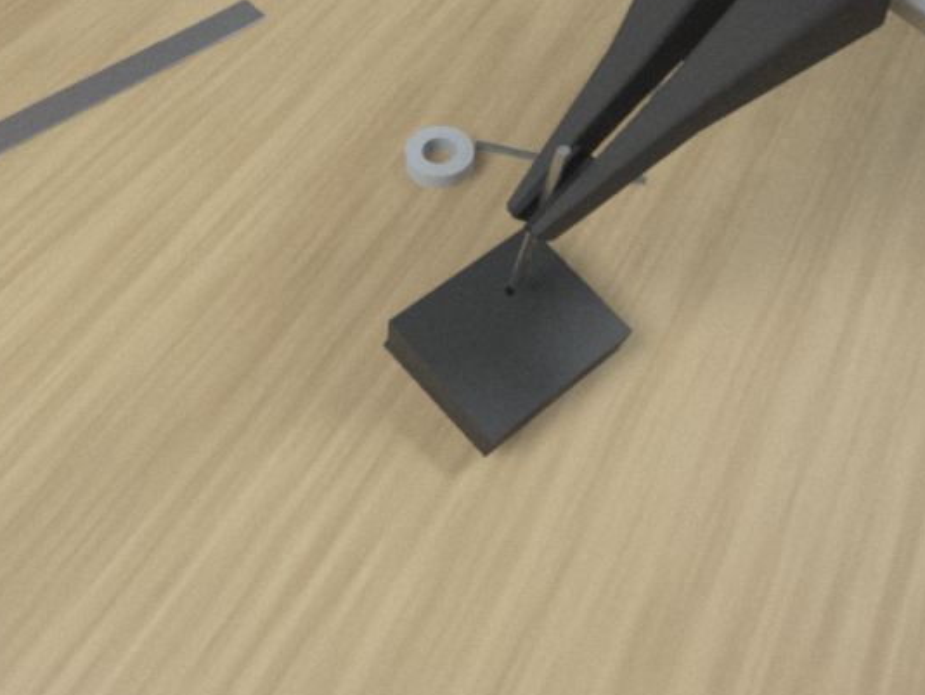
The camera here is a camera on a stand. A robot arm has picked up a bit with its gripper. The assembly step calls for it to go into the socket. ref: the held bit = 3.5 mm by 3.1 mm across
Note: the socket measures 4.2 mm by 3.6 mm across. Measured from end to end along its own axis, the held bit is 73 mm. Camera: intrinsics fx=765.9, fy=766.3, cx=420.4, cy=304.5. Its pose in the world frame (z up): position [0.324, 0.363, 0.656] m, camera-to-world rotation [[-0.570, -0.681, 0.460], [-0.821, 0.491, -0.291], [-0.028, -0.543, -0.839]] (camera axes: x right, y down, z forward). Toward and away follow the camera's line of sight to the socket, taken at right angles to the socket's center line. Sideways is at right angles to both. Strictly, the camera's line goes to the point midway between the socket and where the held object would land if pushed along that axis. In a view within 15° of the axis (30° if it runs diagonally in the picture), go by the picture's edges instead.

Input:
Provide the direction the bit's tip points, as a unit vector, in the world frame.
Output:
[0.15, 0.01, -0.99]

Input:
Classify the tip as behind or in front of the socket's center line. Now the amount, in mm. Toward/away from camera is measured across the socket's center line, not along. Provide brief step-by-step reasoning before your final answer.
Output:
Tip at [513, 284], socket at [510, 291]
Gap along the axis ≈ 5.6 mm
Pushed straight in, it lands at [511, 291]
Its miss has a component of 0.4 px toward the viewer
Scale that way ≈ 2.55 px/mm
Offset = 0.4 / 2.55 = 0.2 mm
Answer: in front, 0.2 mm

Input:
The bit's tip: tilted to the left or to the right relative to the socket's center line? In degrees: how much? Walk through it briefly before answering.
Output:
Tip at [513, 284]
50 mm back along its center line: [545, 200]
If it were straight, that would be at [545, 200]
The difference has a component of 0.0 px to the right
At about 3.62 px/mm, that's 0.0 / 3.62 = 0.0 mm
Its back end leans asin(0.0 / 50) = 0° that way
Answer: 0°

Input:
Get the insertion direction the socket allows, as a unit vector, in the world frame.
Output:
[0.15, 0.01, -0.99]

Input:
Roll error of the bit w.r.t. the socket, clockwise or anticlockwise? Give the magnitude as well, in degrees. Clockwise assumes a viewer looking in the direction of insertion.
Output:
Unclear from this view: somewhere between 17° clockwise and 28° anticlockwise. A closer look or another angle would help.

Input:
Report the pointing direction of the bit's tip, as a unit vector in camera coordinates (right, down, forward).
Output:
[-0.07, 0.44, 0.89]

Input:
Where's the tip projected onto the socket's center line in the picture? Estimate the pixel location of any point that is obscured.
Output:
[513, 283]
